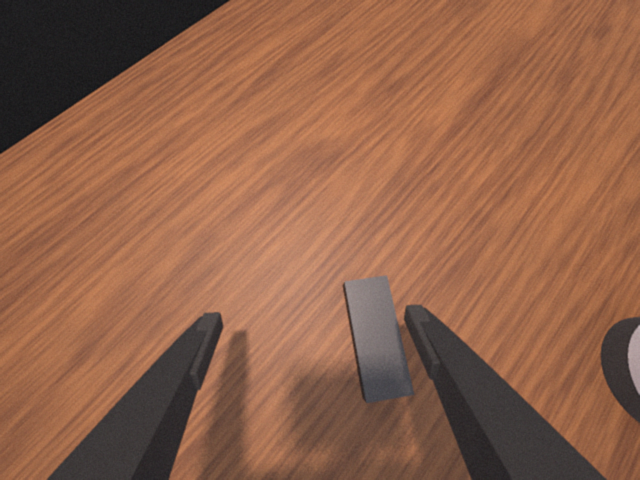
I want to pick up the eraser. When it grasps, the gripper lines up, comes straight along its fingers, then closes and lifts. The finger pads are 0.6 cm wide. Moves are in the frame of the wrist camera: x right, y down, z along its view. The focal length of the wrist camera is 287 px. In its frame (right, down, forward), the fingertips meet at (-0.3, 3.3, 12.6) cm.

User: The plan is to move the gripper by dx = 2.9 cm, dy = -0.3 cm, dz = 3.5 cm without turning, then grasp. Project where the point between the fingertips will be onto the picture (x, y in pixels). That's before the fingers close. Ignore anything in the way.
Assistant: (366, 293)

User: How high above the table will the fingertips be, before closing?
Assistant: 0.8 cm

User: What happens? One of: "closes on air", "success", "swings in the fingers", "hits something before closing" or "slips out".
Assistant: success

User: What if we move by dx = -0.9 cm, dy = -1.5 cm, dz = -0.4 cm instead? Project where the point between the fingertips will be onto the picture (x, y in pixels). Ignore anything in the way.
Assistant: (292, 283)

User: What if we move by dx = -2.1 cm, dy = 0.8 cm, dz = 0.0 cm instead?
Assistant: (267, 333)
